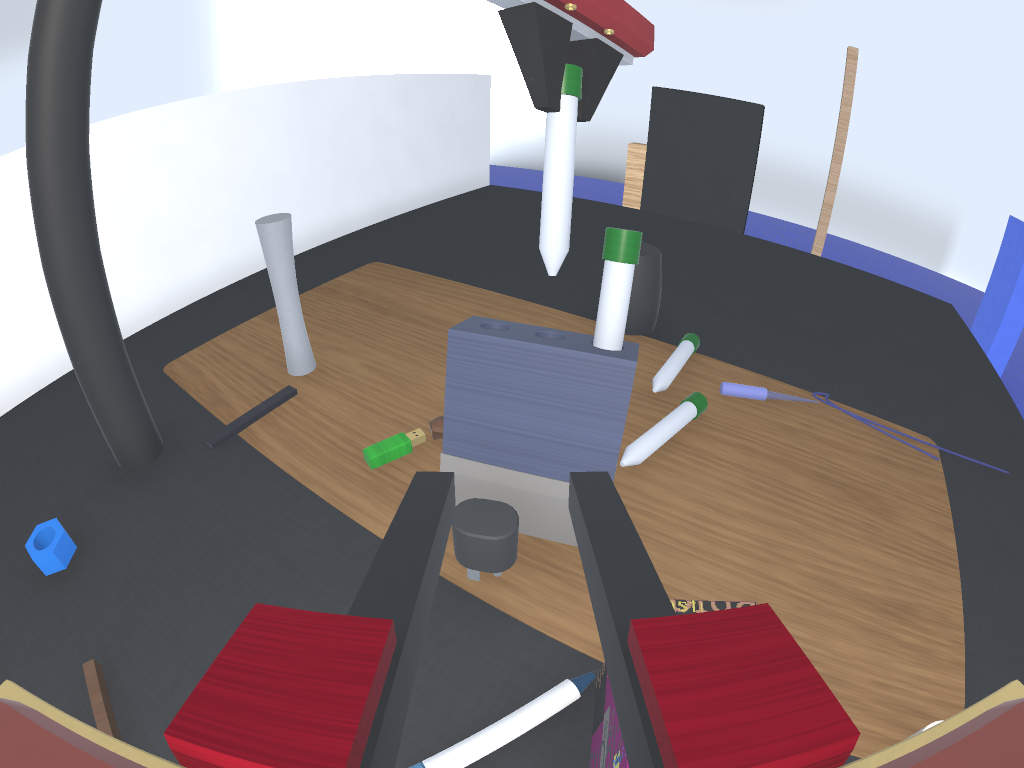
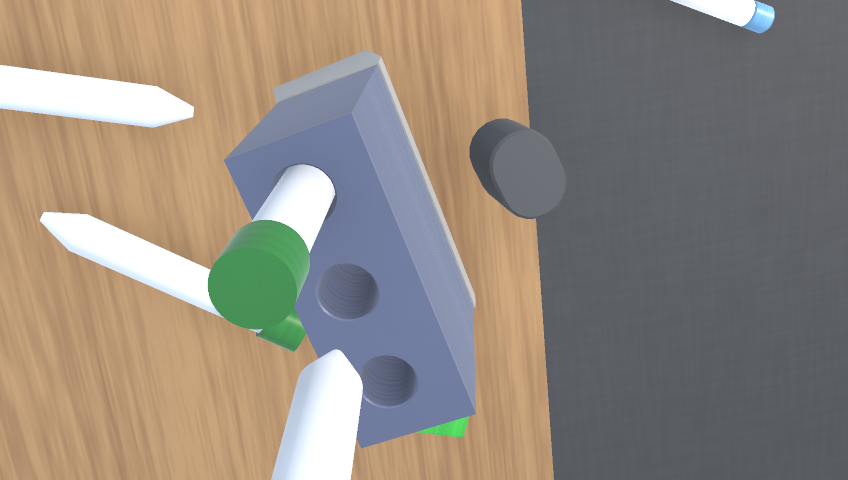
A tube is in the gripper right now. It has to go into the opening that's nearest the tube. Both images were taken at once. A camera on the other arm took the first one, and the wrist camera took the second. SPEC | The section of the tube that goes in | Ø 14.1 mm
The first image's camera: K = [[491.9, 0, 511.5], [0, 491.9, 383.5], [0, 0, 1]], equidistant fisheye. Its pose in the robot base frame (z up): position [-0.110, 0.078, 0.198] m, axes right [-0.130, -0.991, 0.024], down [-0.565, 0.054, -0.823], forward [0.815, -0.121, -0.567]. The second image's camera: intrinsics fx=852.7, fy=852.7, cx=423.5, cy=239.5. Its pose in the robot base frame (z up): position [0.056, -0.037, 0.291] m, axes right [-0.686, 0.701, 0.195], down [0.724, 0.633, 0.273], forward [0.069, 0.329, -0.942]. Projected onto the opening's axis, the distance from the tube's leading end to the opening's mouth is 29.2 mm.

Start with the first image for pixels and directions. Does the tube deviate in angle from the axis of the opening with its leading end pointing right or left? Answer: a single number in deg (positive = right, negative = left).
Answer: 2.7
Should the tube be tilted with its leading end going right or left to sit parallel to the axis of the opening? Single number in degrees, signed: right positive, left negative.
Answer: -2.7
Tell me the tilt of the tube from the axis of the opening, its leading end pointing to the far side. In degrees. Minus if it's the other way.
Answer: 0.4
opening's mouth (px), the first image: (550, 335)
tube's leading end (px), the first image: (552, 275)
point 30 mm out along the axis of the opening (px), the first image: (557, 274)
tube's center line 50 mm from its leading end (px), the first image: (558, 170)
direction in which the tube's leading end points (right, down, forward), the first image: [-0.05, 0.93, 0.35]
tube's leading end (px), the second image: (336, 356)
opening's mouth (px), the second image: (347, 292)
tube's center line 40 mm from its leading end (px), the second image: (313, 469)
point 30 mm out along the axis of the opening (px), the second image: (330, 348)
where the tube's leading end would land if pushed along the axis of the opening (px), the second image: (351, 300)
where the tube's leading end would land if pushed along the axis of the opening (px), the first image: (545, 334)
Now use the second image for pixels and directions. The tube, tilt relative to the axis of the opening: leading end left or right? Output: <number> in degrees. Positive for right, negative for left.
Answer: -2.3
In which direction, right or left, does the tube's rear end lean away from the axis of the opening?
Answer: right
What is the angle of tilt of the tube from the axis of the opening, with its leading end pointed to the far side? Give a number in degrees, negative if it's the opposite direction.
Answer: -1.5
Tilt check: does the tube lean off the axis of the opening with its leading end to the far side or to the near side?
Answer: near side
